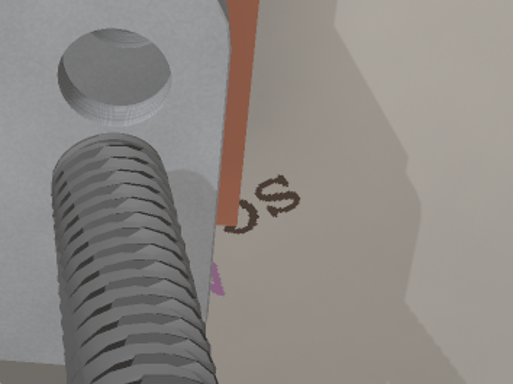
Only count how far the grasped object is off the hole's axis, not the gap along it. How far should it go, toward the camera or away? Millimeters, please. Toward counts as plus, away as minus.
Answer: +10 mm
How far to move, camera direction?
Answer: 10 mm toward the camera.
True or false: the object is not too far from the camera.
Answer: False
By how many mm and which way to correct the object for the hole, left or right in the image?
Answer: 2 mm left
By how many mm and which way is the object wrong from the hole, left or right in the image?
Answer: 2 mm right
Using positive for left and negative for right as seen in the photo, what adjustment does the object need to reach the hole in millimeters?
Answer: +2 mm
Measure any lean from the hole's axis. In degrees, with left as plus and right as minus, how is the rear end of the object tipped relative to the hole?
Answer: -12°
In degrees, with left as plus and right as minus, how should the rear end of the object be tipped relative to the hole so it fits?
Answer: +12°
